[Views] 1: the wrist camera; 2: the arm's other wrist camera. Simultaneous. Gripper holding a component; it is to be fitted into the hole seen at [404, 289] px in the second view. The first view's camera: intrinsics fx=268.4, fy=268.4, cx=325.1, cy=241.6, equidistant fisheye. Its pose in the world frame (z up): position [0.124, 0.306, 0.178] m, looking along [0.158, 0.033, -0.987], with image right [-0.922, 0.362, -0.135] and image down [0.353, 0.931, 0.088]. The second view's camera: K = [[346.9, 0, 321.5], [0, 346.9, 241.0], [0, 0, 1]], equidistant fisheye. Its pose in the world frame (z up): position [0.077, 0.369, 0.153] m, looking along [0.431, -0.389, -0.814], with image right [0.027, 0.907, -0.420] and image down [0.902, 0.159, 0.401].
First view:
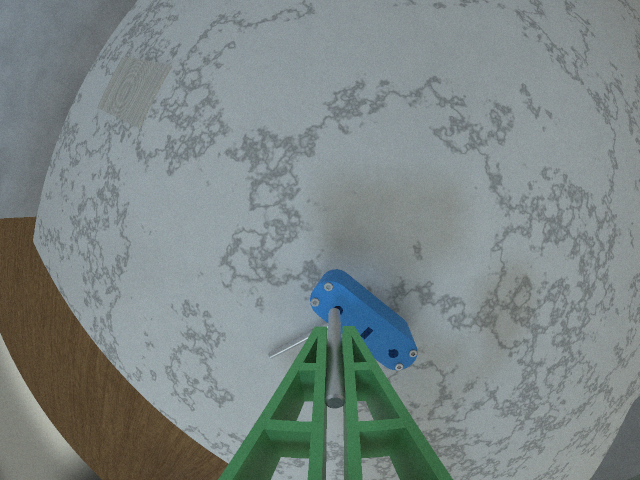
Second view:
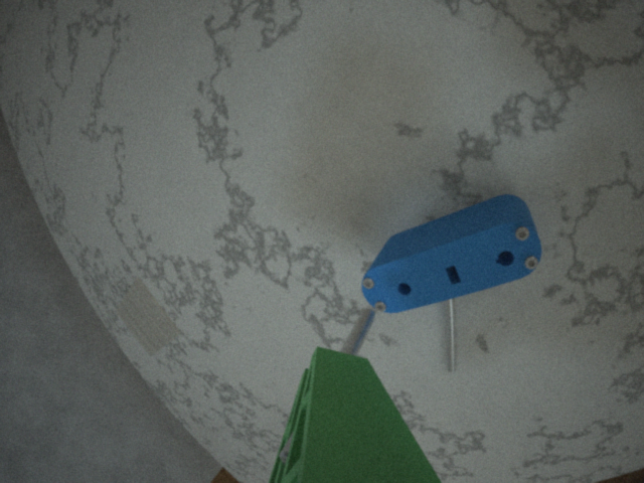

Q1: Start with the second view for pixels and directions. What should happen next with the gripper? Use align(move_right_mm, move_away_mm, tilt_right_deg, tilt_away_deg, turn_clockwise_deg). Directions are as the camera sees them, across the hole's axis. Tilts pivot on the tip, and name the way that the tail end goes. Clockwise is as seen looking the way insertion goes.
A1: align(7.8, 1.1, -2, 6, 0)
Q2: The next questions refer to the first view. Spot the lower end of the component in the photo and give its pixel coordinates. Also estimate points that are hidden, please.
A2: [334, 312]
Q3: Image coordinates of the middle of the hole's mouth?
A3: [337, 310]
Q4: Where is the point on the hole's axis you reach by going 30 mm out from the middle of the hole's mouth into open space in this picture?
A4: [331, 332]
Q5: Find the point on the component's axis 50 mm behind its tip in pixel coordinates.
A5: [334, 373]
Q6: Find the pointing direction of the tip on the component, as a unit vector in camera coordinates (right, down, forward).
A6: [0.03, -0.12, 0.99]
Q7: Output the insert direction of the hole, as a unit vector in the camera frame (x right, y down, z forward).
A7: [0.14, -0.09, 0.99]
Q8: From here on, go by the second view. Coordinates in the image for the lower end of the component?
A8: [368, 314]
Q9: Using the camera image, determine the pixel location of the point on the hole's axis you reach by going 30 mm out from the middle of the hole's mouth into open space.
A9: [383, 335]
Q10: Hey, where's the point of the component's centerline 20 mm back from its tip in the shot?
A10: [351, 347]
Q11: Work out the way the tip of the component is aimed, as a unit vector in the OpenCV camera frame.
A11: [0.36, -0.33, 0.87]
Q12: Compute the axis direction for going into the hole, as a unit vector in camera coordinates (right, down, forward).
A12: [0.42, -0.40, 0.81]
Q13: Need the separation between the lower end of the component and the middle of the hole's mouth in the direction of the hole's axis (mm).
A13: 24.8 mm
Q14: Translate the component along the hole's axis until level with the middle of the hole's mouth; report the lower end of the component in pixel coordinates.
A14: [387, 279]
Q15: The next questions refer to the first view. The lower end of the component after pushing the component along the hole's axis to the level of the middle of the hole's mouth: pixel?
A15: [339, 297]
